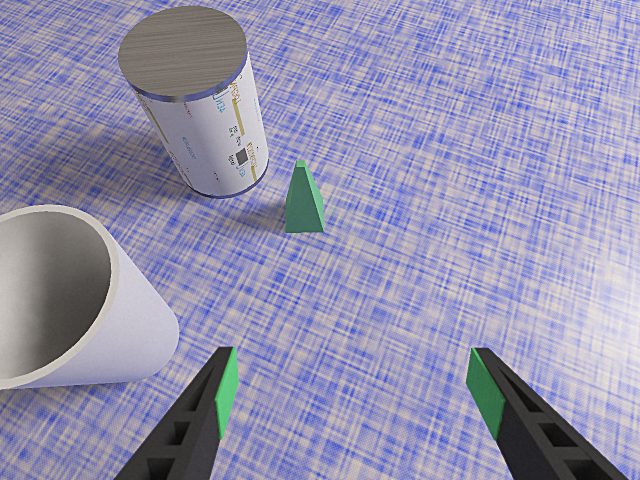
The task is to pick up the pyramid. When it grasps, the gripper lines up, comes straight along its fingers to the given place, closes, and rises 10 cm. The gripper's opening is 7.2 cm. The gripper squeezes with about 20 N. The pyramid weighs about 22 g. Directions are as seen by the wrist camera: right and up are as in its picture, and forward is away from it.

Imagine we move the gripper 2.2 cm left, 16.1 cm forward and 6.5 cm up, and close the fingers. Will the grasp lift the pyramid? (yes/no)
yes

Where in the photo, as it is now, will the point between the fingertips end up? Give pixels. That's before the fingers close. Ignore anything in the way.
(303, 203)

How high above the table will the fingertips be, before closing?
2.4 cm

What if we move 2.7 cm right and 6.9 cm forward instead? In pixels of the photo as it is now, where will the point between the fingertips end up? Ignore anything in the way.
(396, 320)

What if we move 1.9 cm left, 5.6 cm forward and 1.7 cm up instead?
(301, 289)

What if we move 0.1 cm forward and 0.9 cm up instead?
(352, 334)

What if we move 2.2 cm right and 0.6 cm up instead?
(423, 346)
